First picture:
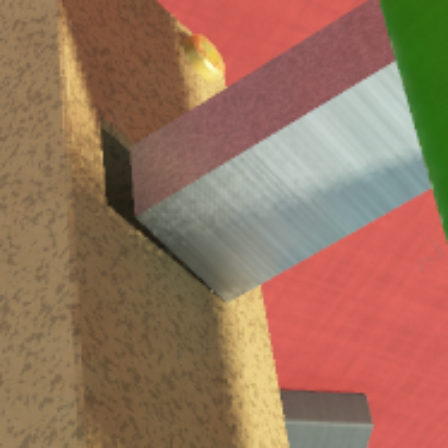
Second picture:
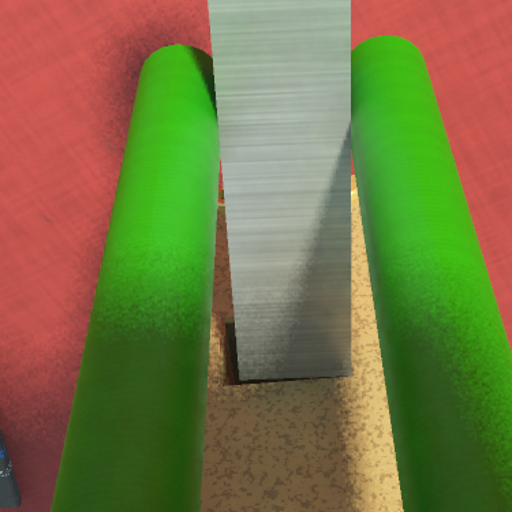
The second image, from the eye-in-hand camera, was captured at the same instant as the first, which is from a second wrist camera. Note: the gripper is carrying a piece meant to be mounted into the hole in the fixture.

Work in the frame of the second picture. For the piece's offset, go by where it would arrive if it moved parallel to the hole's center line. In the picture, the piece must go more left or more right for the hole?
More left
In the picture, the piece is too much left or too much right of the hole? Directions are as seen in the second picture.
Too much right
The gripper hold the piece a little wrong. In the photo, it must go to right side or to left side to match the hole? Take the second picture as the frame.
Left side
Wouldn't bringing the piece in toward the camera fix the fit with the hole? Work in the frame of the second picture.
No
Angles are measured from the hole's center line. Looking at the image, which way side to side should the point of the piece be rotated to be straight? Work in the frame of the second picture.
Right
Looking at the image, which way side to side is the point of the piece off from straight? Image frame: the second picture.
Left
